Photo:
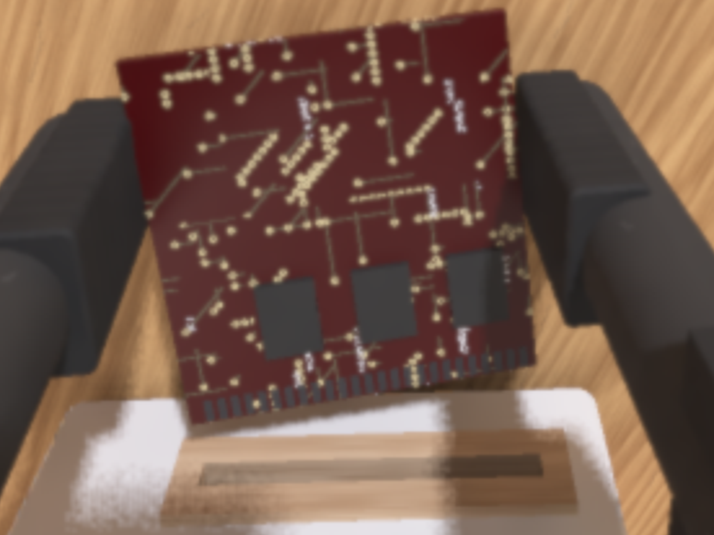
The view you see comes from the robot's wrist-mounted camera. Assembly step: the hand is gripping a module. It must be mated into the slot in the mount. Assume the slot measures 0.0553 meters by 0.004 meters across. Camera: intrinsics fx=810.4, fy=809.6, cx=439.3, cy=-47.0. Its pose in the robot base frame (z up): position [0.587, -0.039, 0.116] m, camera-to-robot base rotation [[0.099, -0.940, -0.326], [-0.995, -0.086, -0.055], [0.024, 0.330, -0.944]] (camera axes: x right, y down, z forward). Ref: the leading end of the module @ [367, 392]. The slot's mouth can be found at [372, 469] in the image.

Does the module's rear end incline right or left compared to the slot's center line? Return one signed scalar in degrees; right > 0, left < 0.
-5
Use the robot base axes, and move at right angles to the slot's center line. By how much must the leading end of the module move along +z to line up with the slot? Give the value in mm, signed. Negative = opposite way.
-1.2
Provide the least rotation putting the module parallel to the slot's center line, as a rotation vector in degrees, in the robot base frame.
[1, -6, -5]
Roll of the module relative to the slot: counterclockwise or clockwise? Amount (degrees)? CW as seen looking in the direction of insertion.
Counterclockwise, 5°
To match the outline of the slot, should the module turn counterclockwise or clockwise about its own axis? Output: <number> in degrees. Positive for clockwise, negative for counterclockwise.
5
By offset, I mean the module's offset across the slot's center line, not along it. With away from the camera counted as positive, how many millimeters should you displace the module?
1.2 mm
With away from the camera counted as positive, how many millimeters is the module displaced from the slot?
-1.2 mm
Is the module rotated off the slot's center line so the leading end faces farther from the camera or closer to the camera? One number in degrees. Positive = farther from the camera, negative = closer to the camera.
-6
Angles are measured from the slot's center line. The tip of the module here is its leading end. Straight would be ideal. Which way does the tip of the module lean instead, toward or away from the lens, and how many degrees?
Toward the lens, 6°
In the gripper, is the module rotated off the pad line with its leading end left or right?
Right
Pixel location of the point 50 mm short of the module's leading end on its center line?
[323, 90]
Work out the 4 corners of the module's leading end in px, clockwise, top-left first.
[197, 417], [530, 359], [532, 367], [196, 425]
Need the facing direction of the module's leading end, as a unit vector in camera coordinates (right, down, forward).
[0.10, 0.97, 0.24]
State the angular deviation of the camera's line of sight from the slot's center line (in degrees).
38°
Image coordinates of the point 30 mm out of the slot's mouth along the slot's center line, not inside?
[365, 322]
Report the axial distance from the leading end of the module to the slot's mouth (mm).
17.7 mm
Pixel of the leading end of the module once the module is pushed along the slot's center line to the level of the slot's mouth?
[371, 476]
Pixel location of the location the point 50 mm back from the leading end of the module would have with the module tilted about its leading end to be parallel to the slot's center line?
[353, 105]
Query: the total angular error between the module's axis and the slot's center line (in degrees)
8°
